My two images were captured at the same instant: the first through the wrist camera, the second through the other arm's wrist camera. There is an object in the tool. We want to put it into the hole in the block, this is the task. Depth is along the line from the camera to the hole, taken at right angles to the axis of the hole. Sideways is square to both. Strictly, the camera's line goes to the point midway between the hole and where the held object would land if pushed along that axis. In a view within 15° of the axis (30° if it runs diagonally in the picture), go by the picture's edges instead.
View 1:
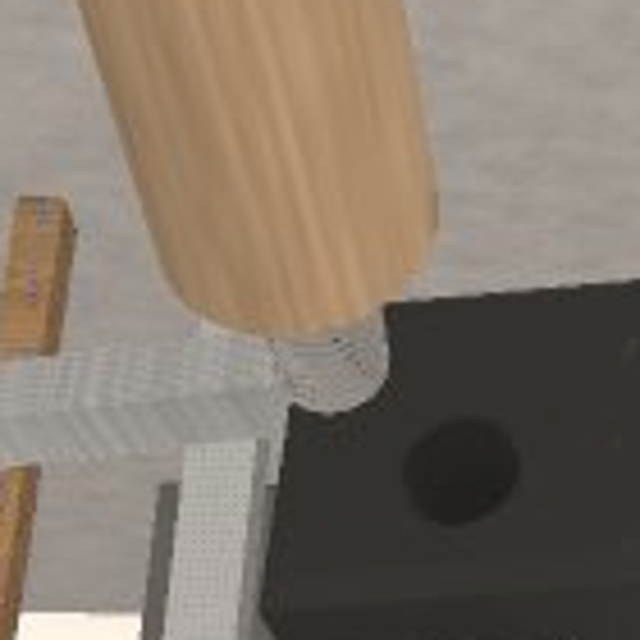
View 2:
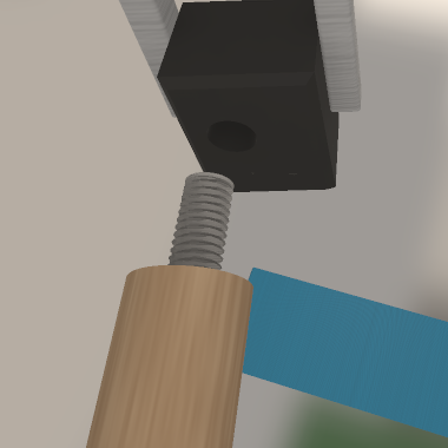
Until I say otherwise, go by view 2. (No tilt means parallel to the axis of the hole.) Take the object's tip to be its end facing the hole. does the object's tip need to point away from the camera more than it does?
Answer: yes
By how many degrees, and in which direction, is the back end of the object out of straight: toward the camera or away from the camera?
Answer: 8°, away from the camera
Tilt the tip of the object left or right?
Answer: Right
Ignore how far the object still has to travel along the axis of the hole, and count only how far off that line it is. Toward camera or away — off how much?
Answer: 6.7 mm toward the camera.
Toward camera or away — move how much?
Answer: 6.7 mm away from the camera.
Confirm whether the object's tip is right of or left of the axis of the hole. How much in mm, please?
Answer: 2.5 mm left
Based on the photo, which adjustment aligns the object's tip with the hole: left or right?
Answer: Right
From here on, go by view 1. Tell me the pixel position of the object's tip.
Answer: (334, 367)
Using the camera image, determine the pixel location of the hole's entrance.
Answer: (460, 470)
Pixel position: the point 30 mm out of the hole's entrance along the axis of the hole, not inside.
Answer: (377, 277)
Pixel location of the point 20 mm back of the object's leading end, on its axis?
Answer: (300, 229)
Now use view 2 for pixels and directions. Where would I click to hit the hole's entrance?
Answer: (232, 136)
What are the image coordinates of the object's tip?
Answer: (210, 182)
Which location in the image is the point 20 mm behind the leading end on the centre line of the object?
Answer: (192, 278)
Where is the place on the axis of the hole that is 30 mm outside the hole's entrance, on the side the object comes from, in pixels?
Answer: (208, 252)
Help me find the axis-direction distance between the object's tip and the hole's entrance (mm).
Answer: 17.7
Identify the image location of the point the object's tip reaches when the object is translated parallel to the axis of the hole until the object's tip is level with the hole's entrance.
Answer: (224, 117)
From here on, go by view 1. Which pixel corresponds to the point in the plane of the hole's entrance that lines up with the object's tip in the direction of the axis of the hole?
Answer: (385, 475)
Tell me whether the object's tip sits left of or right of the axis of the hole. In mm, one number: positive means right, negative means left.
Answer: -6.4
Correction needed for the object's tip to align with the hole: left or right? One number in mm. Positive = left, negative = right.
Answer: -6.4
